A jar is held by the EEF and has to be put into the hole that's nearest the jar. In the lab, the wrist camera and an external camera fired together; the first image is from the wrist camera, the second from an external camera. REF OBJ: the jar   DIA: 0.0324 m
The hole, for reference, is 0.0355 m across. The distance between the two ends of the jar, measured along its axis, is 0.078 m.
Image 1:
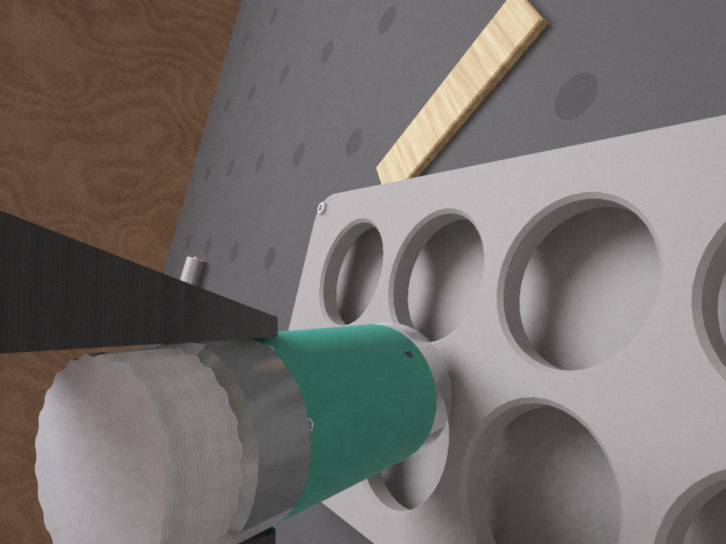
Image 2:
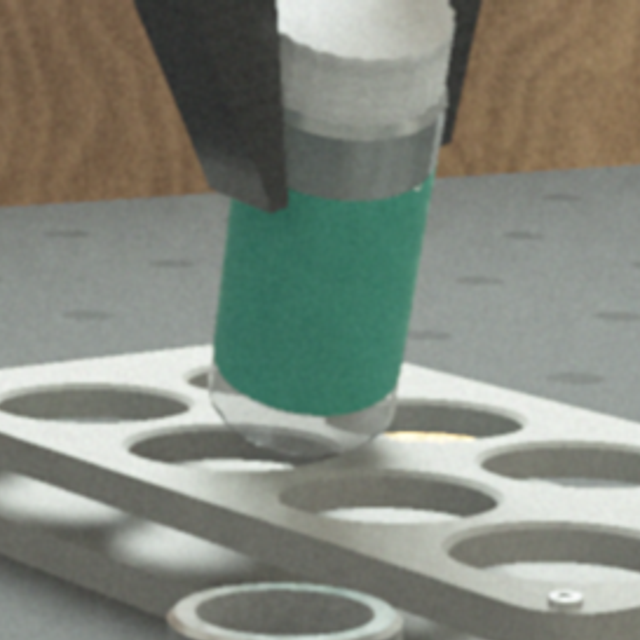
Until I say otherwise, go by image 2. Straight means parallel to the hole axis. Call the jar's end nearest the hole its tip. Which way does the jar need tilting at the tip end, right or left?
Right
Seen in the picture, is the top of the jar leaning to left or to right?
right
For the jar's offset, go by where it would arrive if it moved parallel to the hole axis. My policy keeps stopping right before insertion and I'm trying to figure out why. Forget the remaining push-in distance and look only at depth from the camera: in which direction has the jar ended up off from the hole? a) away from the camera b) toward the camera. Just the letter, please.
a
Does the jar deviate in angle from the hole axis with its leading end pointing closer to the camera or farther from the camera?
farther
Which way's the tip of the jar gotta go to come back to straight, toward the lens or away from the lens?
Toward
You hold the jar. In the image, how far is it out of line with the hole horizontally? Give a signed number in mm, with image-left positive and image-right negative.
-12 mm
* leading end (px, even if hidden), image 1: (395, 387)
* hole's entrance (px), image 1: (397, 436)
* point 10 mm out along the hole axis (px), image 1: (366, 432)
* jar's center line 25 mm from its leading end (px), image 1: (335, 403)
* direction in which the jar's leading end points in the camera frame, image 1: [0.56, 0.03, 0.83]
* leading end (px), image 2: (300, 404)
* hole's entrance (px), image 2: (231, 445)
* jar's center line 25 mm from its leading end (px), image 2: (317, 285)
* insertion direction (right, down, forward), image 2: [-0.02, 0.97, 0.25]
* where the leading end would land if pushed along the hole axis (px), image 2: (299, 440)
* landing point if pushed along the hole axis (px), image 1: (415, 390)
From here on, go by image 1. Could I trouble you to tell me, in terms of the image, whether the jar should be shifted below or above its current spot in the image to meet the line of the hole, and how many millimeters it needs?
Below, 12 mm
